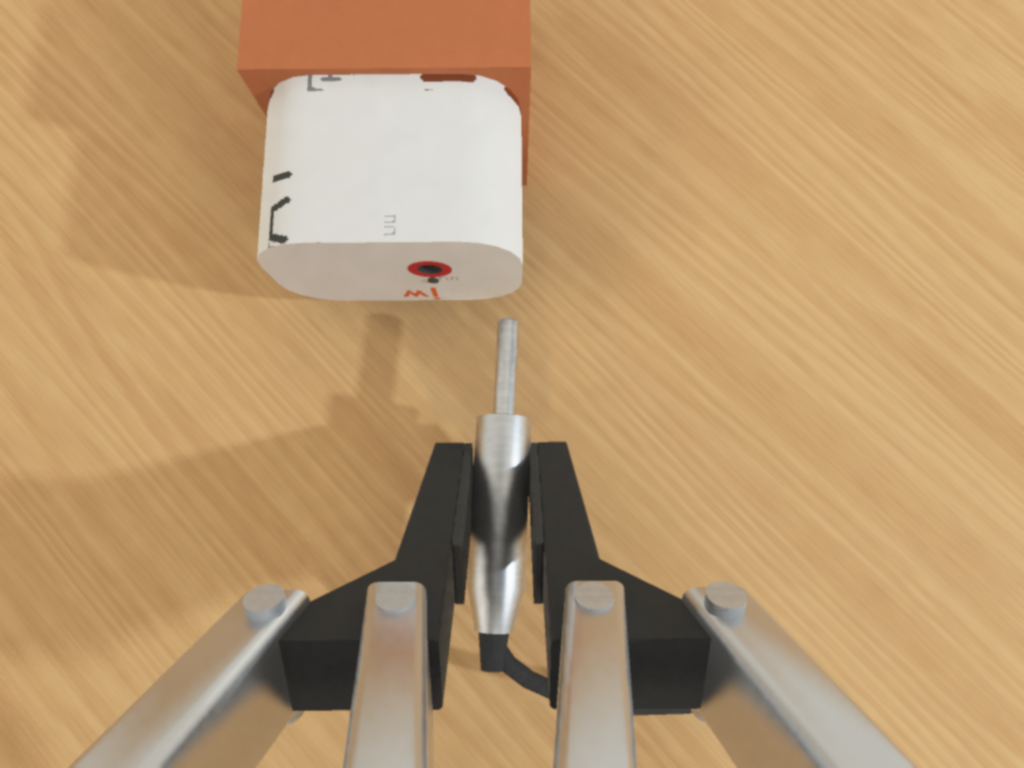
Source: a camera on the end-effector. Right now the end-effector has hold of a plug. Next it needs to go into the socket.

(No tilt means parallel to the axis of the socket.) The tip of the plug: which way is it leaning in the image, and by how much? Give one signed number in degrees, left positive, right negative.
-3°
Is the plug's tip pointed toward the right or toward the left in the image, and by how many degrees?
Toward the right, 3°
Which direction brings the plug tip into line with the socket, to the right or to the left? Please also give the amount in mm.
13.8 mm left
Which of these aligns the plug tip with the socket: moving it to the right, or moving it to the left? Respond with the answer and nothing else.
Left
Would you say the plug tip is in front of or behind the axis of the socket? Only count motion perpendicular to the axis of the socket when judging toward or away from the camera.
Behind
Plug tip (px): (508, 319)
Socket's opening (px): (429, 269)
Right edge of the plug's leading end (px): (516, 320)
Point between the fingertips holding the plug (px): (501, 469)
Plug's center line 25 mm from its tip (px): (502, 459)
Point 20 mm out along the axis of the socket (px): (427, 385)
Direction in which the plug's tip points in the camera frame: [0.05, -0.98, 0.21]
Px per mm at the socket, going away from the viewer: 2.2
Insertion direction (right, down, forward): [-0.01, -0.98, 0.19]
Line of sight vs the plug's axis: 72°
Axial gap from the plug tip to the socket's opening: 6.4 mm
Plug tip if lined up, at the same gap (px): (429, 305)
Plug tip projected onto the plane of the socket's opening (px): (508, 285)
